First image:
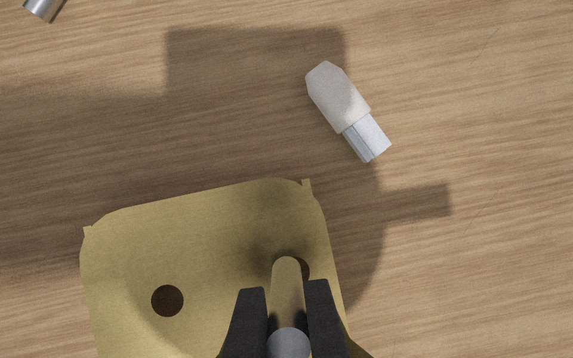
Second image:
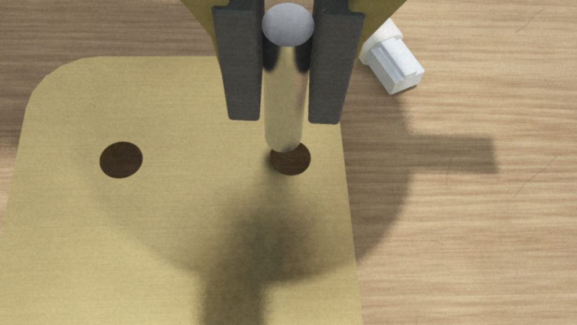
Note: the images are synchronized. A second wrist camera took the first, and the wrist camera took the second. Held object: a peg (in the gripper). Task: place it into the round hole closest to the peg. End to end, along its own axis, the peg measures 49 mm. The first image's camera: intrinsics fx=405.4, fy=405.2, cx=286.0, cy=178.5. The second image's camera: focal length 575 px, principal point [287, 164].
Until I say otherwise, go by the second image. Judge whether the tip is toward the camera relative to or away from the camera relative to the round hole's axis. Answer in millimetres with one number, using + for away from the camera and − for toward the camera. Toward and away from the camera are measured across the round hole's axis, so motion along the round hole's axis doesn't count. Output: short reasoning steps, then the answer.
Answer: The second image: tip at [283, 135], round hole at [290, 157]
The first image: tip at [286, 270], round hole at [293, 272]
Let g be the gap along the axis, d the offset away from the second image's camera, and s the offset to the right in the second image
s ≈ -2.6 mm
In the second image it looks 5.4 mm out along the axis: 0.5 g + 0.87 d + 0.01 s = 5.4
In the first image it looks -1.3 mm out along the axis: 0.22 g - 0.96 d + 0.16 s = -1.3
Solving: g = 6.6 mm, d = 2.4 mm
So: 2.4

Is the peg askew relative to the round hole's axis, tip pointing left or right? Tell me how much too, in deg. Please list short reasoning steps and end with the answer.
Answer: Tip at [283, 135]
30 mm back along its center line: [285, 76]
If it were straight, that would be at [291, 62]
The difference has a component of 4.0 px left
At about 4.65 px/mm, that's 4.0 / 4.65 = 0.9 mm
Its tail end leans asin(0.9 / 30) = 2° that way, so its tip points right
So: Right, 2°

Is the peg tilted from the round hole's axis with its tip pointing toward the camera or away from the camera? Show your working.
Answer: If it were straight, the peg would be seen about 32° from end-on
It's seen about 25° from end-on
Its tail end leans 32 - 25 = 7° toward the camera, so its tip points away from the camera
So: Away

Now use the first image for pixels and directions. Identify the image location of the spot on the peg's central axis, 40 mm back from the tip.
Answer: [287, 328]

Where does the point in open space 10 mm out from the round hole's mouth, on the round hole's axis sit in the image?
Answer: [295, 279]

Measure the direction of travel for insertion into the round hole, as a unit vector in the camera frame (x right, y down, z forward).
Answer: [-0.03, 0.01, 1.00]

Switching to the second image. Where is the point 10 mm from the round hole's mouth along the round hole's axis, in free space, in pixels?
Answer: [293, 138]

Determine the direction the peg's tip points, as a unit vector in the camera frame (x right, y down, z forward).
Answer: [-0.02, 0.37, 0.93]

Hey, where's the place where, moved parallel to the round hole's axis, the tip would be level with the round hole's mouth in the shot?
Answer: [281, 148]

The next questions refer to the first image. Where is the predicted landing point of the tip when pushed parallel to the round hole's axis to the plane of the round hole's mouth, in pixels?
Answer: [286, 266]
